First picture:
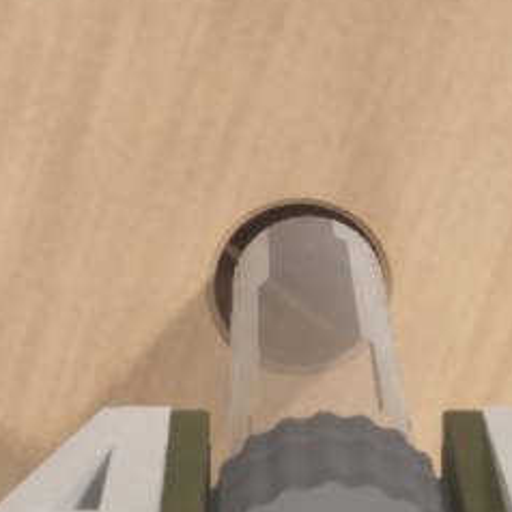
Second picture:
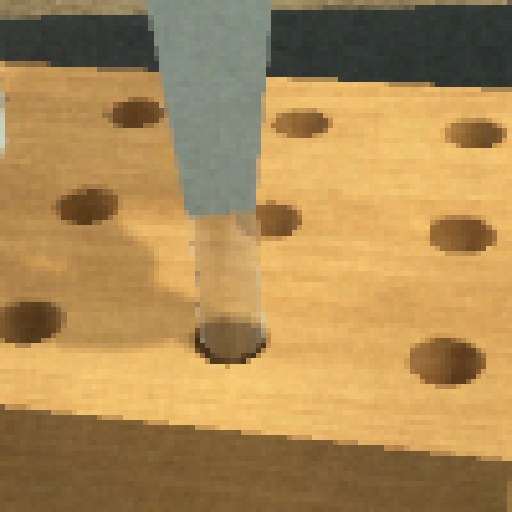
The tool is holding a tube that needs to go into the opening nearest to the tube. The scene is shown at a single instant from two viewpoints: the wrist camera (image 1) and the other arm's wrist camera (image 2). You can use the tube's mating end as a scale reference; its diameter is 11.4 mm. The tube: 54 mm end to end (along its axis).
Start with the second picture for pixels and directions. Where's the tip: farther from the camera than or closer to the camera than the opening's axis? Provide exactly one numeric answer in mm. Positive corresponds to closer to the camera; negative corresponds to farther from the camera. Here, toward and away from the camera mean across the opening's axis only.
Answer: 0.6

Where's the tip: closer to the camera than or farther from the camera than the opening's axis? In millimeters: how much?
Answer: 0.6 mm closer
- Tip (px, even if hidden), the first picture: [307, 285]
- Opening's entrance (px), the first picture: [299, 288]
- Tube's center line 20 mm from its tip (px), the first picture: [315, 378]
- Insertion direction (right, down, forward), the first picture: [0.00, -0.39, 0.92]
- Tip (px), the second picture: [232, 340]
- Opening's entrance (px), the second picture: [230, 338]
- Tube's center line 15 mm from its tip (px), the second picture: [227, 272]
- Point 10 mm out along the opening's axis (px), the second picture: [227, 293]
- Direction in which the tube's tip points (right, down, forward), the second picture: [0.06, 0.88, 0.48]
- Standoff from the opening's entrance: 0.2 mm
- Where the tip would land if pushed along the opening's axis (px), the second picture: [232, 341]
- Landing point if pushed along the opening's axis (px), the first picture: [307, 284]
